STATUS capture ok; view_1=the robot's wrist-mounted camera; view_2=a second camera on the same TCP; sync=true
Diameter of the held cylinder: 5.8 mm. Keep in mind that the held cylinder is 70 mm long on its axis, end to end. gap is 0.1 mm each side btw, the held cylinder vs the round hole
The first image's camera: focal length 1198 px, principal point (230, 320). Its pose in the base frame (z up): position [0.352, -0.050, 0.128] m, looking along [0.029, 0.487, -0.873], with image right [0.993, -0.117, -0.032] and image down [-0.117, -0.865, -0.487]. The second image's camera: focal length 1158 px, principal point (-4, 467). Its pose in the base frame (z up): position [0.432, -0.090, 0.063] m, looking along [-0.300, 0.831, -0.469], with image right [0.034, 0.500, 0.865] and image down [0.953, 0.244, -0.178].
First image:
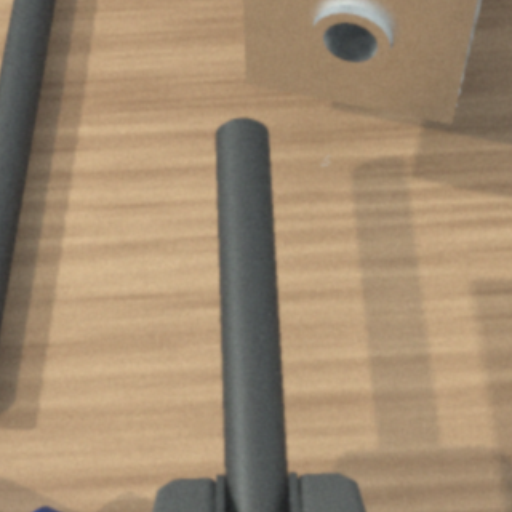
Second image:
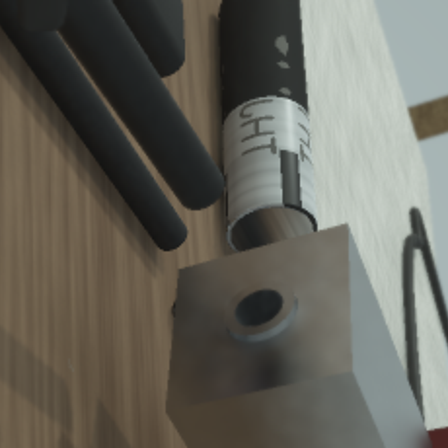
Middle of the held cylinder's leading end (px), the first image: (242, 132)
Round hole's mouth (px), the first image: (350, 42)
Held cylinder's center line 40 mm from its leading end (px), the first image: (256, 479)
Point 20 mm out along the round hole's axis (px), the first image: (306, 188)
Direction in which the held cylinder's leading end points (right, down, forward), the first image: [-0.03, -0.87, 0.49]
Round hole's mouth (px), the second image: (258, 307)
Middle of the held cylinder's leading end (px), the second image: (202, 190)
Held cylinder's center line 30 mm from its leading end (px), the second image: (95, 33)
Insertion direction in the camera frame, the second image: [0.48, 0.59, 0.65]
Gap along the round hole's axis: 0.013 m
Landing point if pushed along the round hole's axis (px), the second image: (237, 264)
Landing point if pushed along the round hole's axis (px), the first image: (271, 46)
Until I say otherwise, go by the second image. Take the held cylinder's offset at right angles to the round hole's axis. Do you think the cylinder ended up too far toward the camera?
No
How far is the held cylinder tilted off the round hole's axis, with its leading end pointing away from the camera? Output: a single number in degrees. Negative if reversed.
16.6
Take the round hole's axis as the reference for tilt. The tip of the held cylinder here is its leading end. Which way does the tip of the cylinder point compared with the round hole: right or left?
Right
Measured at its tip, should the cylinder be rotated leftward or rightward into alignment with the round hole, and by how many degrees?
Leftward, 5.1°
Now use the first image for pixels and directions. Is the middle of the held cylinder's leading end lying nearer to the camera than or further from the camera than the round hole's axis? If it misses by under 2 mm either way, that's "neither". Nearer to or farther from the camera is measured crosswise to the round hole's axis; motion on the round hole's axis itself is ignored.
Further
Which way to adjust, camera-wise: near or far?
Near.
